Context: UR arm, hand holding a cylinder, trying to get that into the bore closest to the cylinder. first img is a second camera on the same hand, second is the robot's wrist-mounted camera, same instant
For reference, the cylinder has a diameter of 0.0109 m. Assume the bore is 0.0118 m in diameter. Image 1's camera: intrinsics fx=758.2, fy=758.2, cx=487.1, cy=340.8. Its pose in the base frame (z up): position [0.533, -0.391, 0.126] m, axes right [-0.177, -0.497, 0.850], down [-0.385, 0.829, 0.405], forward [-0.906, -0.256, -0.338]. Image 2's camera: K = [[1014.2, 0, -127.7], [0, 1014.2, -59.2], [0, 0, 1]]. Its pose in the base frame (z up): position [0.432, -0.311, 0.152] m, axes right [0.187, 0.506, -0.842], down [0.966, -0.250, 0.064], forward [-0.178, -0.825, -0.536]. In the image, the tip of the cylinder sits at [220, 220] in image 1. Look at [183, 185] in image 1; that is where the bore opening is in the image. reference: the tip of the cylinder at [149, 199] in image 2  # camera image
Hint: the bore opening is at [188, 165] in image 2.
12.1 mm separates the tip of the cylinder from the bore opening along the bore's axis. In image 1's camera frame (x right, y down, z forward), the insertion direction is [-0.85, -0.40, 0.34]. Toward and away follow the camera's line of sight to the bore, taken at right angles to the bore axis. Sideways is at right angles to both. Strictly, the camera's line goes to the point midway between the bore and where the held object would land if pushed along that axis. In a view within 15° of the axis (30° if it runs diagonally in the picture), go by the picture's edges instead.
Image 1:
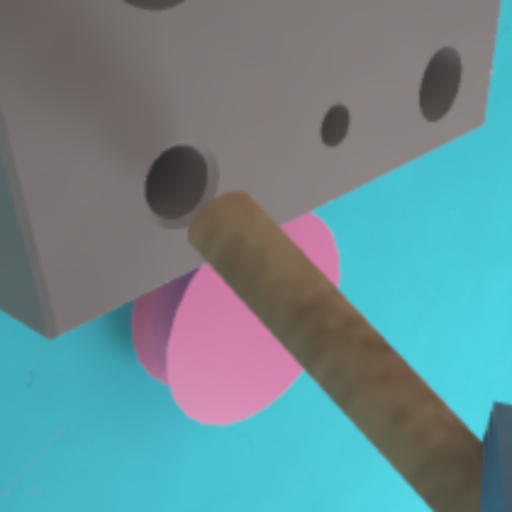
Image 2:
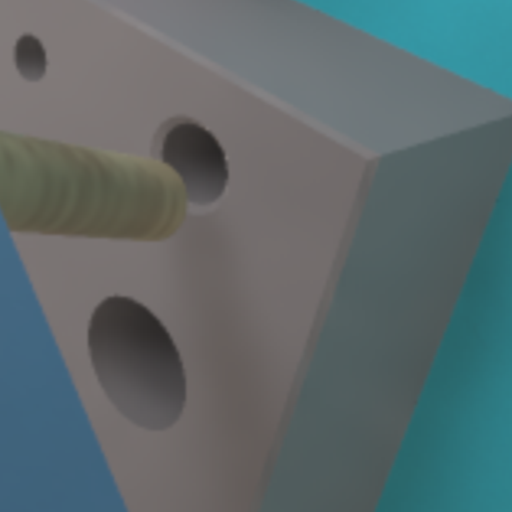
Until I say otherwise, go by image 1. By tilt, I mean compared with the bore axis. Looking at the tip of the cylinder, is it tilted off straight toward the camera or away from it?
Toward
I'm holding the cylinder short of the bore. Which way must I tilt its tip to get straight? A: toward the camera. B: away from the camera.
B
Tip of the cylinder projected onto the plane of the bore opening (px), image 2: [209, 182]
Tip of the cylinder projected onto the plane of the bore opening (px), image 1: [160, 191]
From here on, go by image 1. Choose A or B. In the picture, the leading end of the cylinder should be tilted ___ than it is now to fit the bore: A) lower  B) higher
A
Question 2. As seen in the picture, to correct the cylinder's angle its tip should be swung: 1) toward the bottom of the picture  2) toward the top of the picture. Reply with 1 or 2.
1
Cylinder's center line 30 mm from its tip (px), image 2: [21, 183]
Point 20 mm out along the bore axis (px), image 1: [282, 232]
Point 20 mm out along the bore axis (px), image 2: [87, 192]
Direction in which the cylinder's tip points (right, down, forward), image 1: [-0.69, -0.70, 0.17]
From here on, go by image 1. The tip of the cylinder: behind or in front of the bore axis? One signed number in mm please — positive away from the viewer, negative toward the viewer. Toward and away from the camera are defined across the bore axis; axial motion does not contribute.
-3.4
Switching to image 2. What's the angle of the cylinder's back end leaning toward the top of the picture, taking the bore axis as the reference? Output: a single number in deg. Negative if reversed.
11
